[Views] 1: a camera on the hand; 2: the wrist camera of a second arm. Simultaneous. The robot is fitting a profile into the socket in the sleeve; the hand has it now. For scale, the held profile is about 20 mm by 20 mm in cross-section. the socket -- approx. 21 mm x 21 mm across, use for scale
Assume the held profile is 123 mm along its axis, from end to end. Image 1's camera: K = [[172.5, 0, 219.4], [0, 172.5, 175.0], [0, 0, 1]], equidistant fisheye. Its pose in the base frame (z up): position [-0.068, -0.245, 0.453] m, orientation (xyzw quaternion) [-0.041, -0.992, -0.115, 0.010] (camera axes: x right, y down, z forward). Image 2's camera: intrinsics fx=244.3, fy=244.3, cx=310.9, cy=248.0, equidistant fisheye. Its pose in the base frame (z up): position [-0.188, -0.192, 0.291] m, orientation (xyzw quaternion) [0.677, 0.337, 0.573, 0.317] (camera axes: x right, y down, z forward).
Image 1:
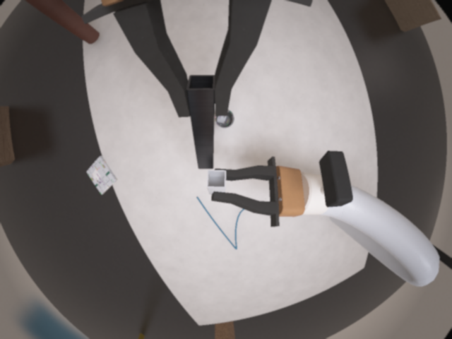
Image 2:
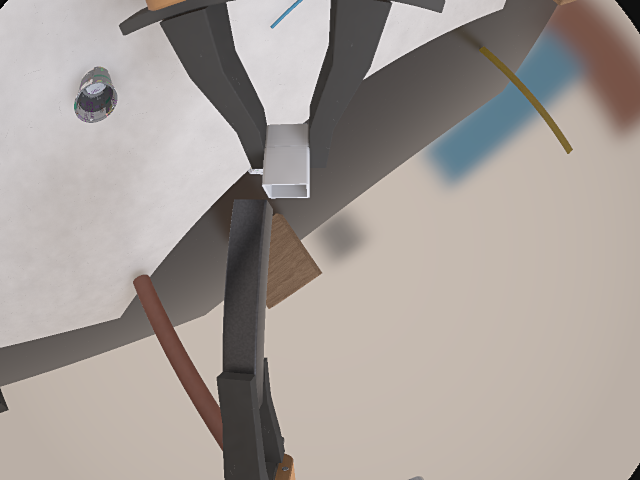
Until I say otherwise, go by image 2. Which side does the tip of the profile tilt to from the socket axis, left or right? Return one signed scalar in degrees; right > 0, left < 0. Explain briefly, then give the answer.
Tip at (254, 204)
50 mm back along its center line: (246, 289)
If it were straight, that would be at (252, 289)
The difference has a component of 5.5 px left
At about 1.71 px/mm, that's 5.5 / 1.71 = 3.2 mm
Its tail end leans asin(3.2 / 50) = 4° that way, so its tip points right
Answer: +4
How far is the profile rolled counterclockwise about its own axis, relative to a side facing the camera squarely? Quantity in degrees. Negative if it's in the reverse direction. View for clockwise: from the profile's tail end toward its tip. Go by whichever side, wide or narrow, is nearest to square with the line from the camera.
+18
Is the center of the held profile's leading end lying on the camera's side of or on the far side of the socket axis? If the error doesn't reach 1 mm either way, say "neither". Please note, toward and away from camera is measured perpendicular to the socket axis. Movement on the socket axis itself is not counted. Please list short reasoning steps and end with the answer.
Image 2: tip at (254, 204), socket at (287, 191)
Image 1: tip at (205, 162), socket at (216, 178)
Let g be the gap along the axis, d the offset away from image 2's camera, and s the offset to the right in image 2
s ≈ -18.5 mm
In image 2 it looks 8.2 mm out along the axis: 0.95 g + 0.32 d + 0.02 s = 8.2
In image 1 it looks -11.2 mm across the axis (right is positive): -0.95 d - 0.32 s = -11.2
Solving: g = 3.0 mm, d = 18.0 mm
Answer: Far side
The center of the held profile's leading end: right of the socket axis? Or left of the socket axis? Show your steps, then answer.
Tip at (254, 204), socket at (287, 191)
Gap along the axis ≈ 3.0 mm
Pushed straight in, it lands at (254, 200)
Its miss has a component of 32.4 px left
Scale that way ≈ 1.75 px/mm
Offset = 32.4 / 1.75 = 18.5 mm
Answer: Left
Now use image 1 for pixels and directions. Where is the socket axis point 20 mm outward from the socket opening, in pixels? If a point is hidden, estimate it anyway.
(215, 172)
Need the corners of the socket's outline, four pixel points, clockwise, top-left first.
(208, 170), (224, 171), (224, 186), (207, 186)
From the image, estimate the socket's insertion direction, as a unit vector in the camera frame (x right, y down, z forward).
[0.02, 0.36, 0.93]
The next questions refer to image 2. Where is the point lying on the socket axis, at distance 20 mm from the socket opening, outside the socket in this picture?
(286, 228)
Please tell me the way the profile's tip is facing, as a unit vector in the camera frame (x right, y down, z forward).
[0.05, -0.99, 0.15]
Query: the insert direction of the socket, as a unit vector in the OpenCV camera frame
[0.00, -1.00, 0.09]
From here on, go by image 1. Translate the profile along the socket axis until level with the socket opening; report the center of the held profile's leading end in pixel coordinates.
(206, 163)
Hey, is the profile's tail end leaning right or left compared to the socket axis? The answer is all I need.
Right
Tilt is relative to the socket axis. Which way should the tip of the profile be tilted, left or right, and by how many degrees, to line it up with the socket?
Right, 4 degrees
